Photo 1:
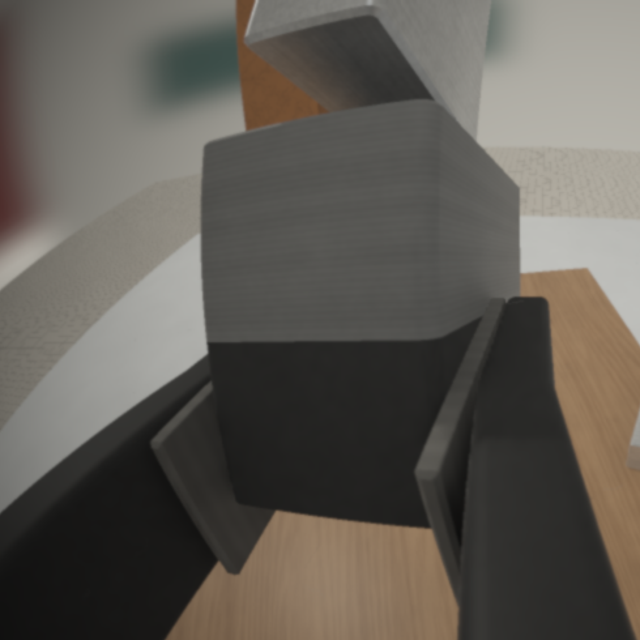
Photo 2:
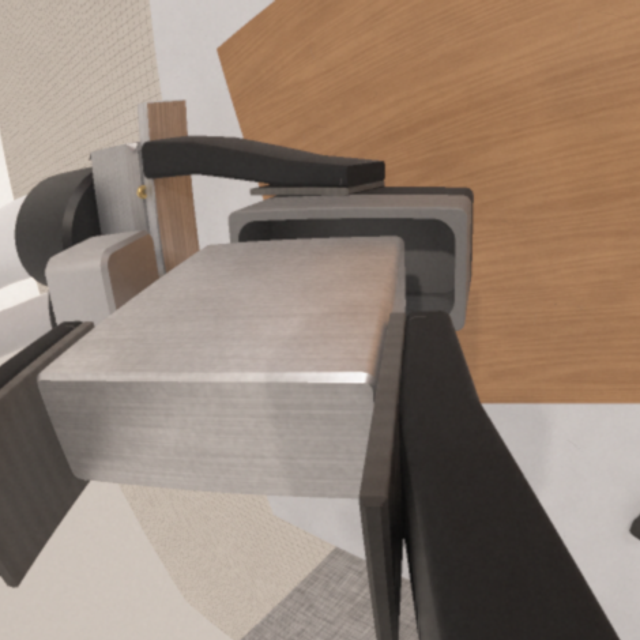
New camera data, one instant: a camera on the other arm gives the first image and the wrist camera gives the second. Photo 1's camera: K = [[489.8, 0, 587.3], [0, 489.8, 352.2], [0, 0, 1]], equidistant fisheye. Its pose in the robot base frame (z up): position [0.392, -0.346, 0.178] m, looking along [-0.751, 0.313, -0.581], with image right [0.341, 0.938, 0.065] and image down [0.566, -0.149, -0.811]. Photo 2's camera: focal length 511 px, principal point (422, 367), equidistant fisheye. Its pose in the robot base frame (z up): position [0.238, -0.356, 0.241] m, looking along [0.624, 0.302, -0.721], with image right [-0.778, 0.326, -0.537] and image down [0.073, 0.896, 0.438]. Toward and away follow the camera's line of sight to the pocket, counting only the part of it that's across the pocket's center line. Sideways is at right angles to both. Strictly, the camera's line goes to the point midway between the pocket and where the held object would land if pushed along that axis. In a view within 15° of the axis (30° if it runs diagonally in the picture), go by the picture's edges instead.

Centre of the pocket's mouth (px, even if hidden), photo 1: (401, 165)
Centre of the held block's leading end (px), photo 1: (382, 108)
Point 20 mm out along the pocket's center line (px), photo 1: (408, 42)
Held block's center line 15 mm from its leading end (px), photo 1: (398, 18)
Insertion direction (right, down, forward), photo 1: [0.00, 0.98, 0.18]
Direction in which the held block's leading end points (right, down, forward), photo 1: [-0.02, 1.00, 0.06]
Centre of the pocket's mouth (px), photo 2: (341, 269)
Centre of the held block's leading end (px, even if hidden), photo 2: (302, 276)
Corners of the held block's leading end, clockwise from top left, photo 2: (207, 247), (400, 238), (402, 308), (217, 312)
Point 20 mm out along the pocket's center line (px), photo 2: (313, 298)
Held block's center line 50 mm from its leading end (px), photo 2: (219, 397)
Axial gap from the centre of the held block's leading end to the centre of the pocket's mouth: 0.69 cm
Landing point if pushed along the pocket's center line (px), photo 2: (312, 267)
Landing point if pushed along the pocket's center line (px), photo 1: (380, 157)
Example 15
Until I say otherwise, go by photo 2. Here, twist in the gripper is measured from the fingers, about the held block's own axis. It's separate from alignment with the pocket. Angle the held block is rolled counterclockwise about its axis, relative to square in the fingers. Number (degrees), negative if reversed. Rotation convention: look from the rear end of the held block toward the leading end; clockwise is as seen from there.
0
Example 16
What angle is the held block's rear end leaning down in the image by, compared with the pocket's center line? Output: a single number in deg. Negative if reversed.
1
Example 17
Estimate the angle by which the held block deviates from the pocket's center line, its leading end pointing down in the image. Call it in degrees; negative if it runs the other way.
-1
